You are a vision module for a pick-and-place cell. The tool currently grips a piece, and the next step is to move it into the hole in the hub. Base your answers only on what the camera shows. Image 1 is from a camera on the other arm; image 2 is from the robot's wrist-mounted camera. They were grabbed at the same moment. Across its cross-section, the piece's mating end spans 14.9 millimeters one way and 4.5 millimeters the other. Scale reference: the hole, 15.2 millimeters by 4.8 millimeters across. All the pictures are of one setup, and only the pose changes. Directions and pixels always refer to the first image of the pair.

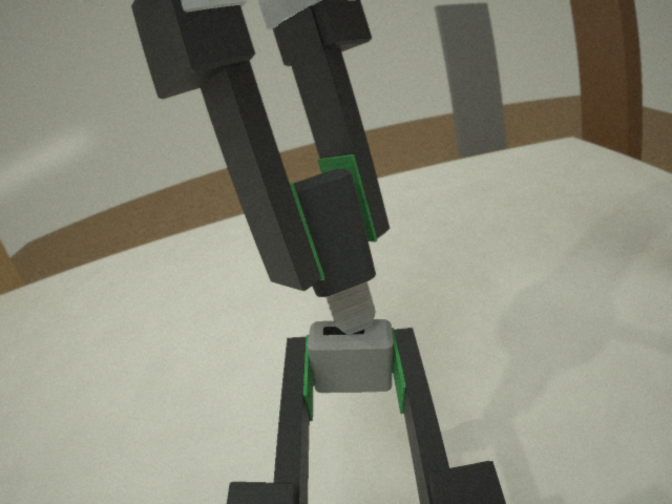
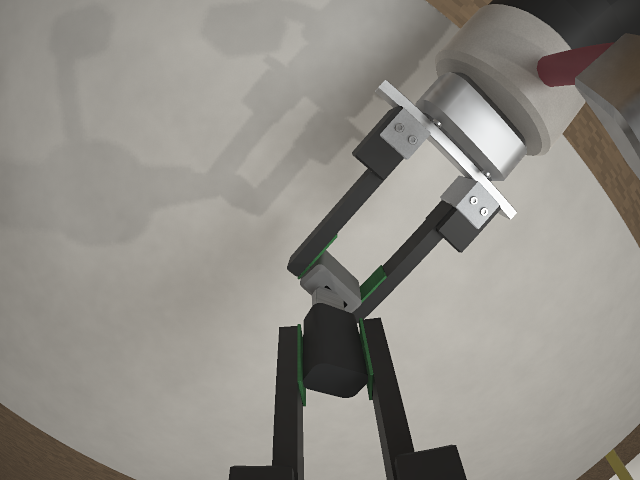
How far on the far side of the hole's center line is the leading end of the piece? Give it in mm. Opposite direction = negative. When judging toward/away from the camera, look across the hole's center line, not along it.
-1.0

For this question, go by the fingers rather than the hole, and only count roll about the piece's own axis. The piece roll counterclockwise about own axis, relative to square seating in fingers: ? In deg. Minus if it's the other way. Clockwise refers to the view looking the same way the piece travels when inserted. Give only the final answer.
-32

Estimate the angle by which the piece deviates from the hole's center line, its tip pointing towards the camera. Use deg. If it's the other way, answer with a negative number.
6

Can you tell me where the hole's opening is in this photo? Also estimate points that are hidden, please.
[343, 330]

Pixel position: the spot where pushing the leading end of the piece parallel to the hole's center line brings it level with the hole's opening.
[358, 331]

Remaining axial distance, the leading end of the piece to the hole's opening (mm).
1.1 mm

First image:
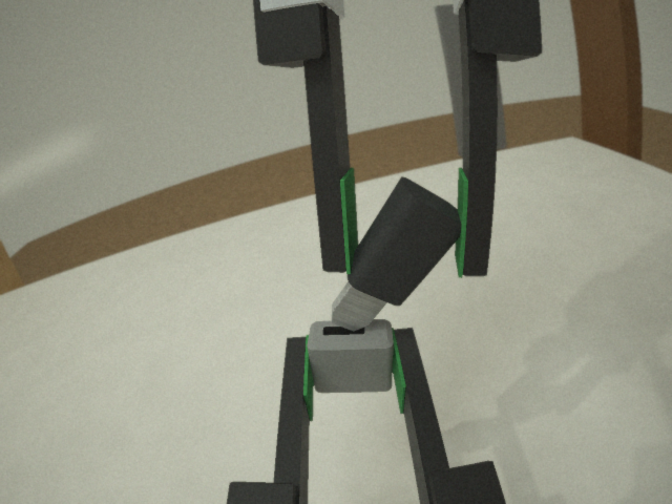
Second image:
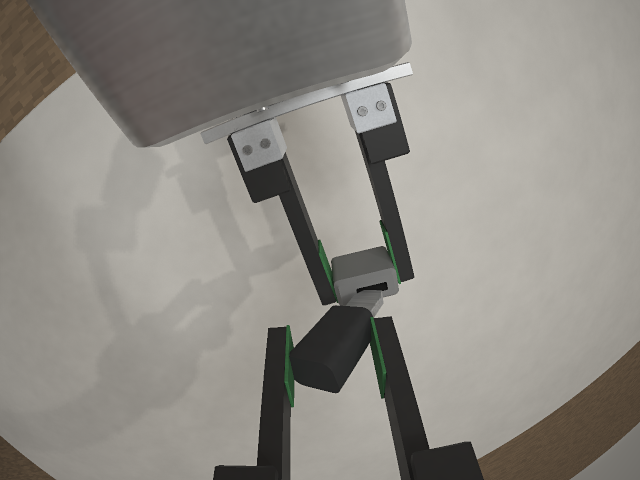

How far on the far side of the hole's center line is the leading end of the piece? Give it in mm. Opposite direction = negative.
0.0

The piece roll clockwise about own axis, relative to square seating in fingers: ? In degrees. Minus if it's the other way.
-16

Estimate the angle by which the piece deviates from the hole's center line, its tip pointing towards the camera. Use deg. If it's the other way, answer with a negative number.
-5

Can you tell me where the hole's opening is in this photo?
[343, 330]

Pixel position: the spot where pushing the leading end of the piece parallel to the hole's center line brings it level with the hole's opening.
[343, 330]

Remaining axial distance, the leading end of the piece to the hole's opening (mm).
2.8 mm

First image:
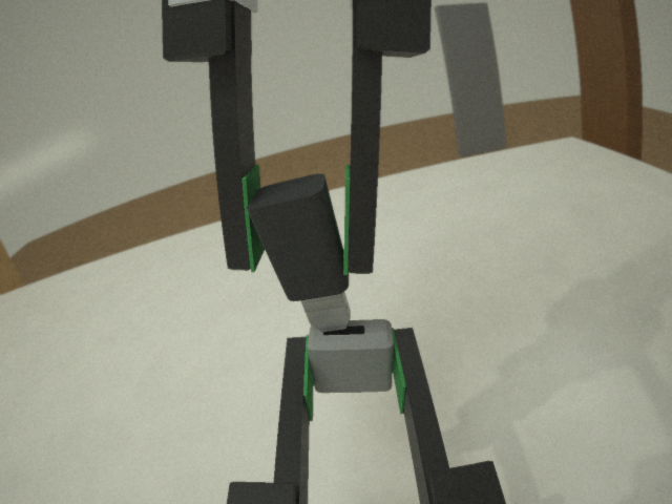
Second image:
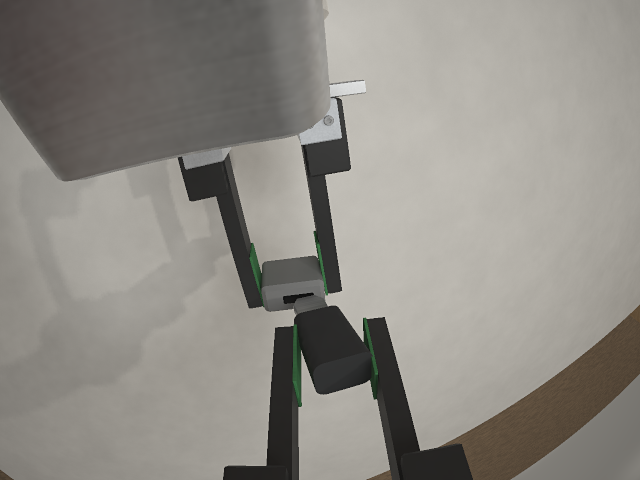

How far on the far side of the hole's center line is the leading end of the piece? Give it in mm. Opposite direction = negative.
0.8

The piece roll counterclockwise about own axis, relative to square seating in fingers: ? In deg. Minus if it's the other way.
0

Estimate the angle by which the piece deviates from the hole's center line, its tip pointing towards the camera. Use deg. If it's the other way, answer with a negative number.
-3

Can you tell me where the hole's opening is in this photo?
[343, 330]

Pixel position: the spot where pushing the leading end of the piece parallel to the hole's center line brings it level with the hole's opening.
[334, 329]

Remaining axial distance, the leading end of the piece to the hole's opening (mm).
1.0 mm
